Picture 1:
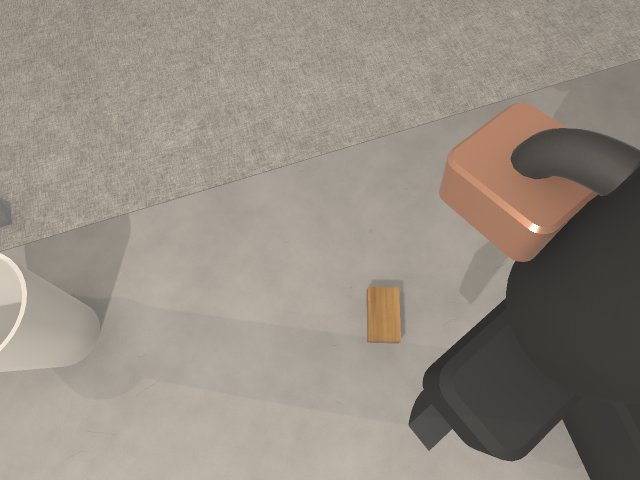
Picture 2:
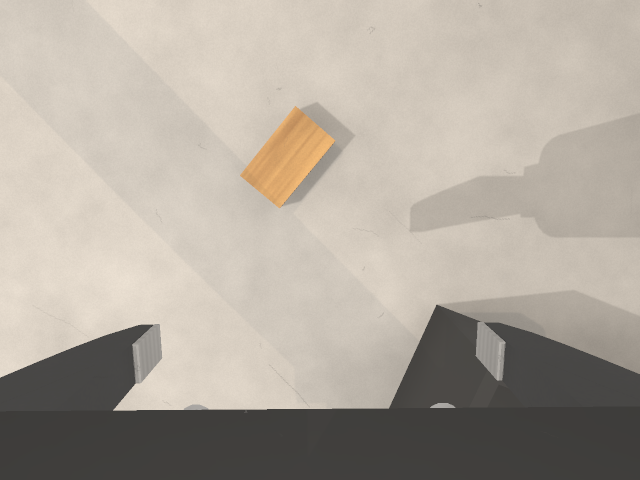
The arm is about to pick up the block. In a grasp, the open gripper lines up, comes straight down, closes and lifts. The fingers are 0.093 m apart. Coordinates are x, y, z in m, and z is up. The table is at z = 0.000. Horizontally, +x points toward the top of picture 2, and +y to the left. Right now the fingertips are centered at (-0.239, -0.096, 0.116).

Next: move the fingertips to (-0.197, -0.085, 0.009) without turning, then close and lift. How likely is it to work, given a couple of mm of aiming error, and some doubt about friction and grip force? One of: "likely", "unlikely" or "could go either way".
could go either way
